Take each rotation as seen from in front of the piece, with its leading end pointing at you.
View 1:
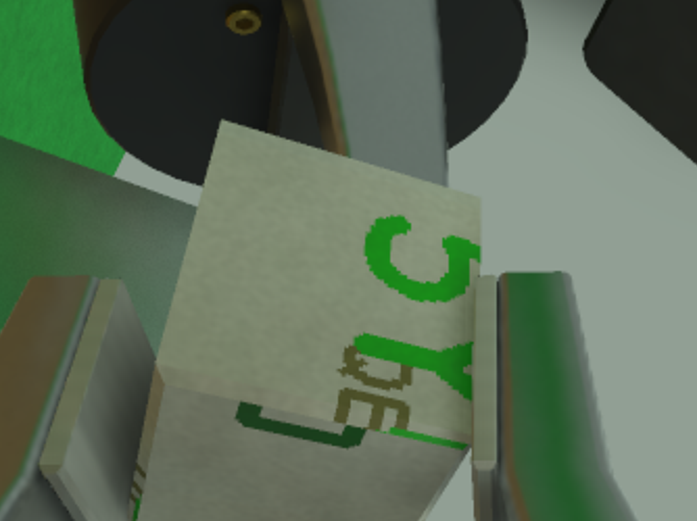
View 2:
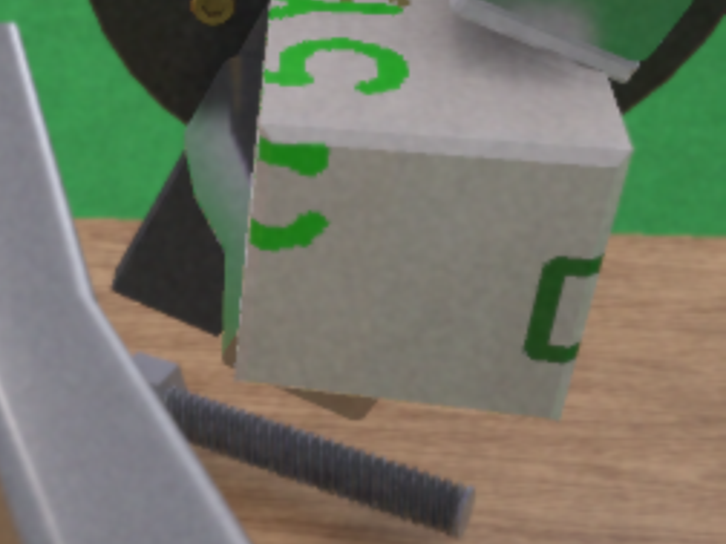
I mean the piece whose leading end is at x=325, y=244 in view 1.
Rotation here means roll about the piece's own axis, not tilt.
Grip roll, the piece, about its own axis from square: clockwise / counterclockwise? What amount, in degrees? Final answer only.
counterclockwise, 22 deg
